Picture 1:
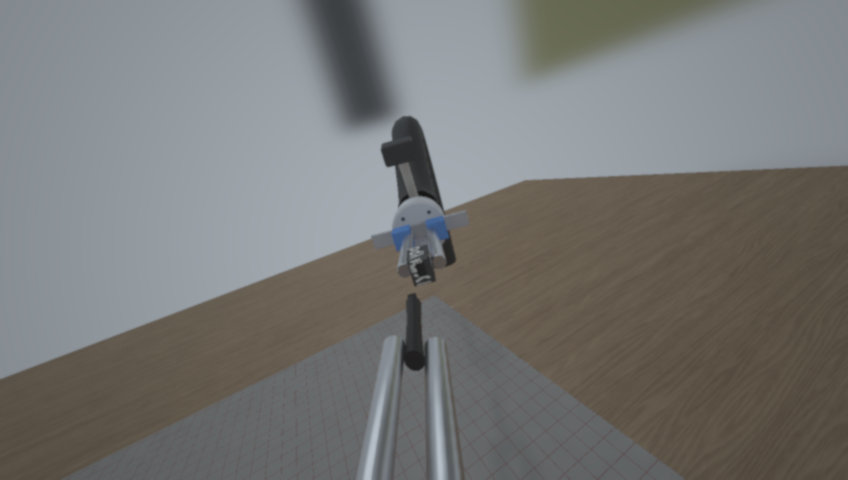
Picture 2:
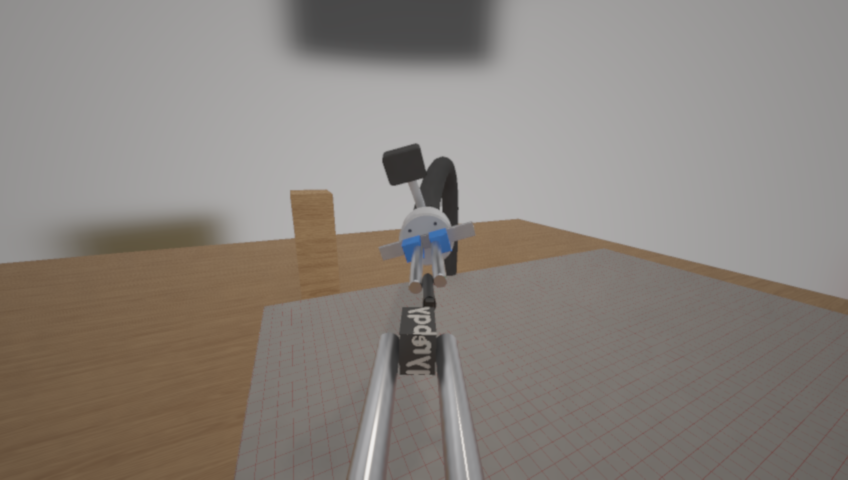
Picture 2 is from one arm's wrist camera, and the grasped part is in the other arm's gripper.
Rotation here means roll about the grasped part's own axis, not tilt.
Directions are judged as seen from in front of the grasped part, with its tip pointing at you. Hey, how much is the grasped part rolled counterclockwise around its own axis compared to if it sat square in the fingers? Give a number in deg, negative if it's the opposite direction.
-18
